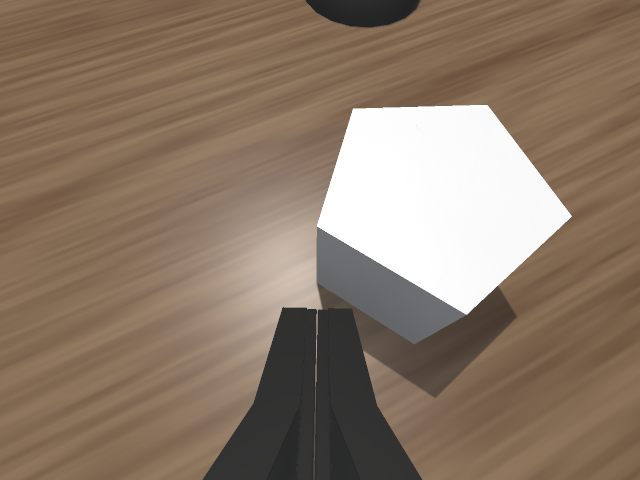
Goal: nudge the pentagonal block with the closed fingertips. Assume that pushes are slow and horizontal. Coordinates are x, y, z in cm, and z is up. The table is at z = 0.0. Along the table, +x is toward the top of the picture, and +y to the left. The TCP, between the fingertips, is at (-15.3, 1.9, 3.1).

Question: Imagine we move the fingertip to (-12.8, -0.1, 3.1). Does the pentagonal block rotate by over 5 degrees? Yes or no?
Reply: No

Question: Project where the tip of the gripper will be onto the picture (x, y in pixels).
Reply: (396, 244)

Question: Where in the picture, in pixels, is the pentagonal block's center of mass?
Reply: (415, 225)

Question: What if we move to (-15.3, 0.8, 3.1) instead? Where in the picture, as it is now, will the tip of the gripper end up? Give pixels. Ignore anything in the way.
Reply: (367, 346)

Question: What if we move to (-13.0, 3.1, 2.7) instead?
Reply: (270, 255)
